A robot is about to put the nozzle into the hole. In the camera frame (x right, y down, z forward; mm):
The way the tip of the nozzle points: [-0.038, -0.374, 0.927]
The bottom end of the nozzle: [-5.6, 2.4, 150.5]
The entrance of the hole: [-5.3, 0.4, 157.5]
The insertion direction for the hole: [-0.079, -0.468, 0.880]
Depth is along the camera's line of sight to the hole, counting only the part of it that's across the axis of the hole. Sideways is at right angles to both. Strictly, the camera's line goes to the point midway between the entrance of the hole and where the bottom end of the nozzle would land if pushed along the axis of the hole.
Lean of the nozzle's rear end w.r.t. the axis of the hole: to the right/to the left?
left
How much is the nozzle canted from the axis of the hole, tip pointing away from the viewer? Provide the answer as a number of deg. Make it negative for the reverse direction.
+6
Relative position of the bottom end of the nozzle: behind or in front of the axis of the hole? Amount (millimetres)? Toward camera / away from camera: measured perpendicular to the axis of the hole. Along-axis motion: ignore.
in front, 1.6 mm
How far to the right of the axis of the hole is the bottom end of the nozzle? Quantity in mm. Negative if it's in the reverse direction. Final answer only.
-0.7
